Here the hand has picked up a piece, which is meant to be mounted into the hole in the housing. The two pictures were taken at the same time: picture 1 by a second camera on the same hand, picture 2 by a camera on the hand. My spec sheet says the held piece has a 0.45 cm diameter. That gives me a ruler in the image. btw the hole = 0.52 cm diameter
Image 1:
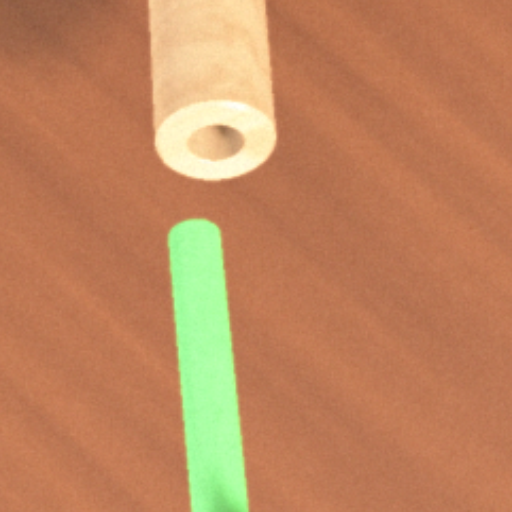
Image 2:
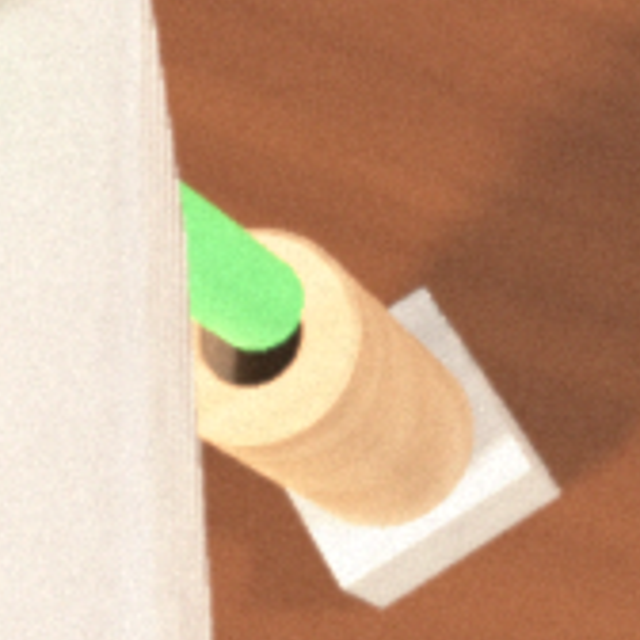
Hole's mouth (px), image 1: (215, 144)
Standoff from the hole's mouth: 10.0 mm
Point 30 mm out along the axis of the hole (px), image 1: (233, 425)
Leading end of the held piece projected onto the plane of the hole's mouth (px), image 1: (189, 145)
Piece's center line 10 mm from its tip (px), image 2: (207, 266)
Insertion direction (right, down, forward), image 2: [0.00, 0.33, 0.95]
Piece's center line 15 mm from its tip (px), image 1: (207, 376)
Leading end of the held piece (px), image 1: (194, 233)
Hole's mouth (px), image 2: (250, 334)
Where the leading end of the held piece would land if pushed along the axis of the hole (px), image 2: (298, 334)
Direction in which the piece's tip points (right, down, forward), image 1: [-0.07, -0.86, 0.51]
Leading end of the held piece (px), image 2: (258, 302)

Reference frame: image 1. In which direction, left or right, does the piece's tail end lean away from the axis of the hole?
Right

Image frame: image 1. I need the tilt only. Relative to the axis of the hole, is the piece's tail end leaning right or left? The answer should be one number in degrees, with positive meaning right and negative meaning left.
2

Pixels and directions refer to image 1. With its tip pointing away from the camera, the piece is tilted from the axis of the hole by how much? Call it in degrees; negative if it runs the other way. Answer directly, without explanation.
0

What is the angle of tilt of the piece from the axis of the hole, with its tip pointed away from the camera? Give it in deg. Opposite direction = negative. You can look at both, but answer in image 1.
0
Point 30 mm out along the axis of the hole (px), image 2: (108, 226)
